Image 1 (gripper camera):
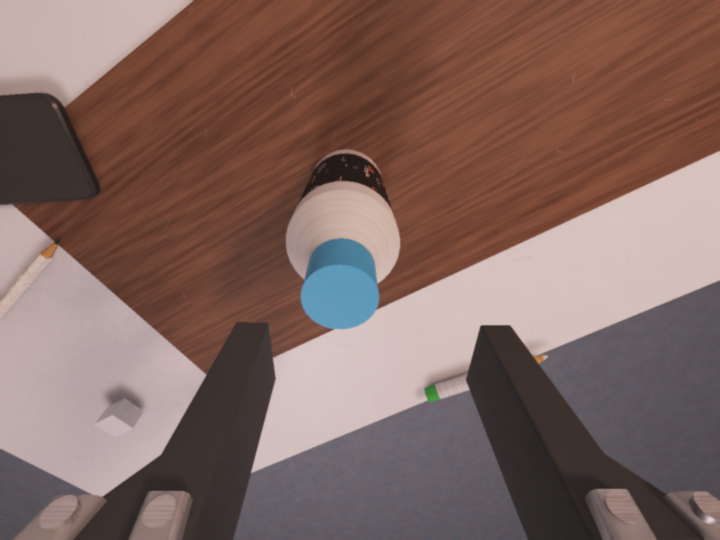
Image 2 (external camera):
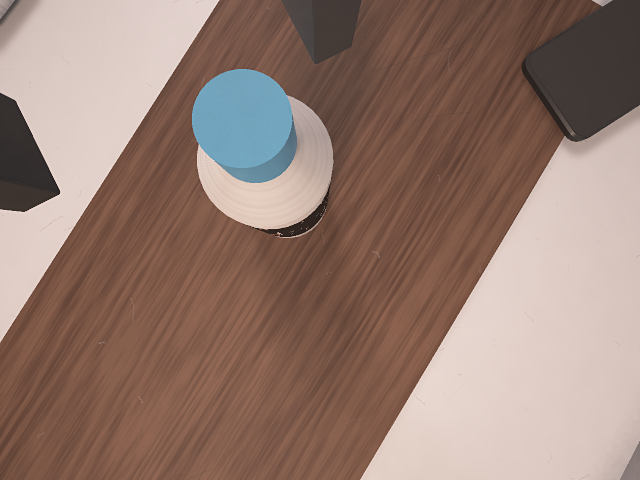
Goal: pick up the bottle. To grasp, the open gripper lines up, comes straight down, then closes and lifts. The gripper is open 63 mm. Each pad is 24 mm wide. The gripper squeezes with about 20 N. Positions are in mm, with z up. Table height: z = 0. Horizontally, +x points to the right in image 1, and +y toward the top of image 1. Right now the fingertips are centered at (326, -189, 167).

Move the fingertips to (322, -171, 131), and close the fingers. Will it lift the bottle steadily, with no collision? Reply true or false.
true
